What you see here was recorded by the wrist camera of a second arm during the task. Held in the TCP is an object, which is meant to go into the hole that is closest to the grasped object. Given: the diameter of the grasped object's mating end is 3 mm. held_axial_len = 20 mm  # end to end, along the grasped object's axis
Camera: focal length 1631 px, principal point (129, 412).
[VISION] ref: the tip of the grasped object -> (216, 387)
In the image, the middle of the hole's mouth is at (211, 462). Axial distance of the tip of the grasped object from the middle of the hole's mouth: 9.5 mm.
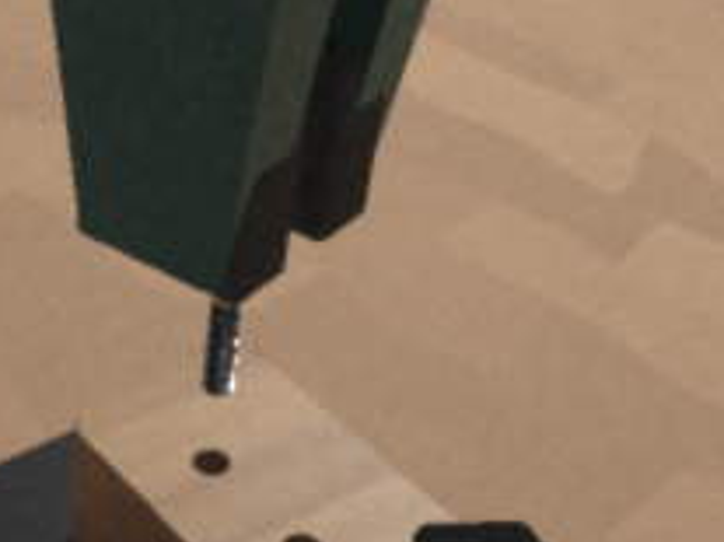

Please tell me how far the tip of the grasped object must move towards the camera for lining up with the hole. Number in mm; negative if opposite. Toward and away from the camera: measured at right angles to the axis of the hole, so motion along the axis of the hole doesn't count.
0.0
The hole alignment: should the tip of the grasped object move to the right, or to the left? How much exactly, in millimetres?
0.0 mm
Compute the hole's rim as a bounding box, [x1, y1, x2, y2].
[191, 448, 230, 475]
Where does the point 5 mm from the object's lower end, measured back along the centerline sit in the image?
(221, 344)
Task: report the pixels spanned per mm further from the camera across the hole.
7.0
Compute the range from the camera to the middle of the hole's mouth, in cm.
15.9 cm
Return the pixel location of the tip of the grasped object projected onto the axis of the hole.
(216, 387)
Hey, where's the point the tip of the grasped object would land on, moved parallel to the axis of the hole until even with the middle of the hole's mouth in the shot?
(210, 462)
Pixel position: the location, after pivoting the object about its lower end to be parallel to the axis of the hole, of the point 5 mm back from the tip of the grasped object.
(219, 346)
